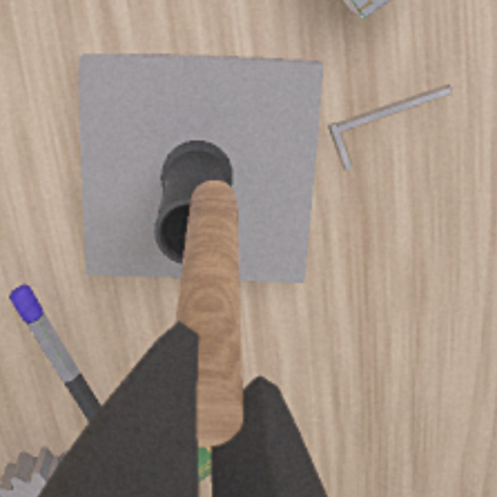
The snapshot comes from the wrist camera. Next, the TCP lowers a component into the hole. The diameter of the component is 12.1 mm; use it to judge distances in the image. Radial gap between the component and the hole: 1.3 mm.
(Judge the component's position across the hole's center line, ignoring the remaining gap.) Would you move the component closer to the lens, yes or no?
No
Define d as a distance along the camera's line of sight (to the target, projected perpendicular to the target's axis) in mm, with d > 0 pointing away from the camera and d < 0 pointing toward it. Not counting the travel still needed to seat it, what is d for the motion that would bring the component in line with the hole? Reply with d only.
9.2
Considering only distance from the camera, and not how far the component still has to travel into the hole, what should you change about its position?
Move it farther from the camera
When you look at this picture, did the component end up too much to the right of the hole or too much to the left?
right
